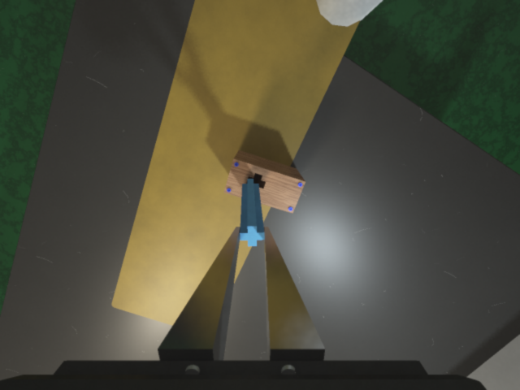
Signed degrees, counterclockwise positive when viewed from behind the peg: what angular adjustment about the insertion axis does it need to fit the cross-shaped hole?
-18.0
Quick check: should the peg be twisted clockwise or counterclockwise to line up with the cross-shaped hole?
clockwise
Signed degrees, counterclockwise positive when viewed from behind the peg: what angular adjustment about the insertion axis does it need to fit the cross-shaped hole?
-18.0
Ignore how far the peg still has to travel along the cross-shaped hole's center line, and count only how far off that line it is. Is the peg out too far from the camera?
Yes
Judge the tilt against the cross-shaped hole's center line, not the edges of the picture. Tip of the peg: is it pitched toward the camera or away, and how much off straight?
Toward, 6.7°
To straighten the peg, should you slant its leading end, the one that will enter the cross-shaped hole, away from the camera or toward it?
away
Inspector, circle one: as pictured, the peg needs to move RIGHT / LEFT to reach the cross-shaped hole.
Right
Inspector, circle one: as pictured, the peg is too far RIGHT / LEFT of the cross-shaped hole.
Left
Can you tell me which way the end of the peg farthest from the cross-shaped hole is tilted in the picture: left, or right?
Right
